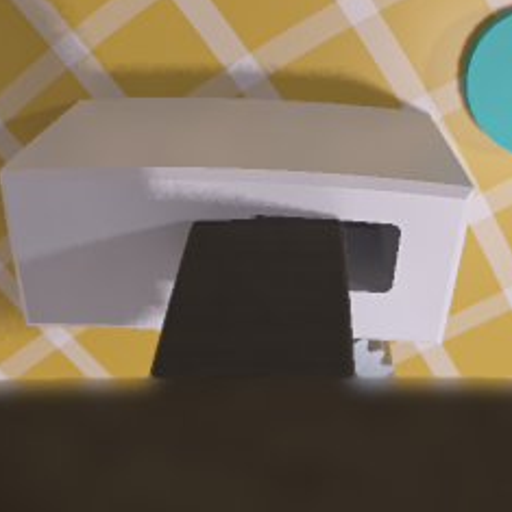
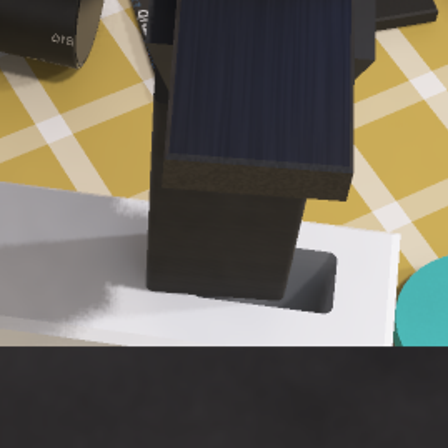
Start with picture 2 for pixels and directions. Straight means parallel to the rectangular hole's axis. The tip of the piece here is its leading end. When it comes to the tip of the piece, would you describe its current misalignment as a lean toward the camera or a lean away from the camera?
Away
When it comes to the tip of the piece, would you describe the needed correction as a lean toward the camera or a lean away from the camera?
Toward
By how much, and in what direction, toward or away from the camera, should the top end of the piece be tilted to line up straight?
5° away from the camera
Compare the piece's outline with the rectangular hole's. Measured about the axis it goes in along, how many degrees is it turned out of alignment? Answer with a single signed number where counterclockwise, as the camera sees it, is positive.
+4 degrees
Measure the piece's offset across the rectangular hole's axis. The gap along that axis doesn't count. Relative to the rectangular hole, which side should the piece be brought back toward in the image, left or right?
Right
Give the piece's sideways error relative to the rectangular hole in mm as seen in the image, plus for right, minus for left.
-9.5 mm
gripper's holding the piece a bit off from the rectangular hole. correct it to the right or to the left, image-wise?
to the right
